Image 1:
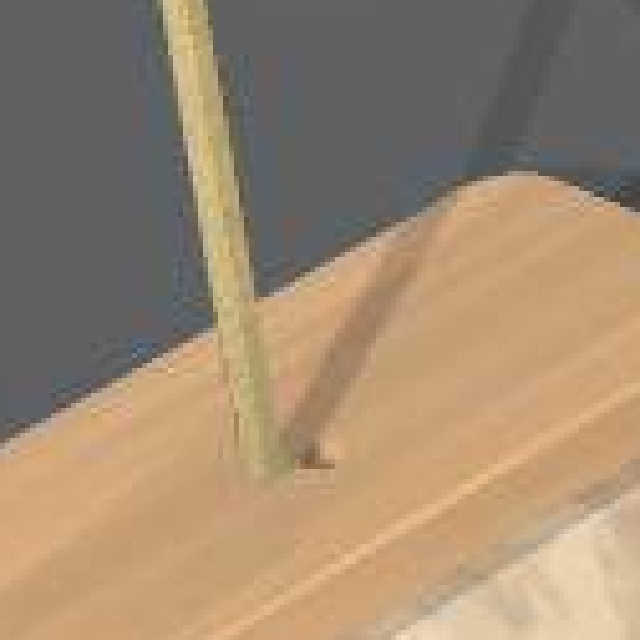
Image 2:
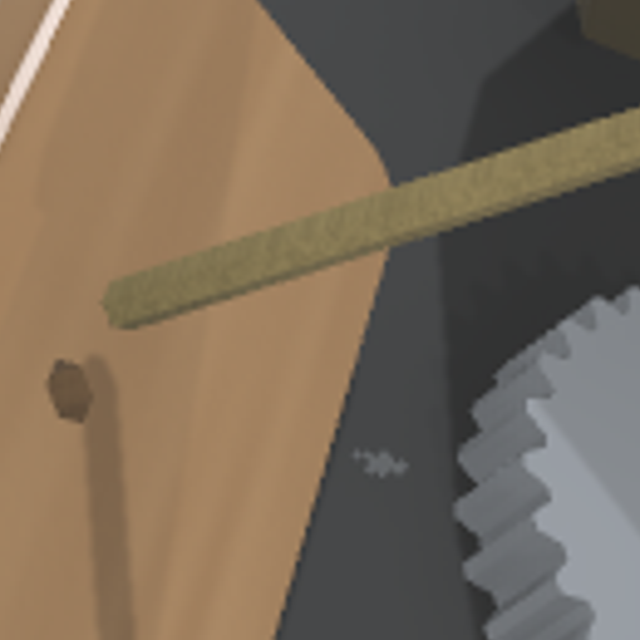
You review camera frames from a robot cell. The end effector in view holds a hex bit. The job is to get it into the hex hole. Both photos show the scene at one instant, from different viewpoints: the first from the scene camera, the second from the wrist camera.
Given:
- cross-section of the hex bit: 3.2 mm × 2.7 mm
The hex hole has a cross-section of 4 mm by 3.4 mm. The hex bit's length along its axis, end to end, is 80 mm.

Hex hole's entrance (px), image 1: (323, 454)
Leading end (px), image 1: (263, 471)
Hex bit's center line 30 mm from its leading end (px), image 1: (196, 80)
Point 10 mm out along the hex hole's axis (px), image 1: (297, 332)
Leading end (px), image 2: (118, 306)
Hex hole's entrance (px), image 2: (69, 391)
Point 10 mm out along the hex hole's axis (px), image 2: (218, 340)
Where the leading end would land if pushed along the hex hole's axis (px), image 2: (93, 315)
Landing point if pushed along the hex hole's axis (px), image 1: (268, 491)
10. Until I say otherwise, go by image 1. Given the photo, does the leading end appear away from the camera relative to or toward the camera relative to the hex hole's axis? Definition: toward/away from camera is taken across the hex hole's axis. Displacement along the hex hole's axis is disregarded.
Toward
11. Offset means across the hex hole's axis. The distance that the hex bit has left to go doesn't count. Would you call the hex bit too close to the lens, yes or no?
Yes
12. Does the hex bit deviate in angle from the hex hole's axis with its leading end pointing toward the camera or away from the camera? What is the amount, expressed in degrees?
Toward, 1°
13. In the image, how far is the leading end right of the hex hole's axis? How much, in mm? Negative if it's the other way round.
-4
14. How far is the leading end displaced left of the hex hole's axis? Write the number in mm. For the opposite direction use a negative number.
4
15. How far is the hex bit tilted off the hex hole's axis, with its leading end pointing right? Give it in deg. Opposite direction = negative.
-2
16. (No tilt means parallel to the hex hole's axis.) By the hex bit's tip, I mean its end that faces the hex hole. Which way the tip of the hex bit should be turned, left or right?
It should be turned to the right.
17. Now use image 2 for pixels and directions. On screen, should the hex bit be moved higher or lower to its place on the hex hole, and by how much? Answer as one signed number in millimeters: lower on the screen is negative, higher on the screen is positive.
-4 mm
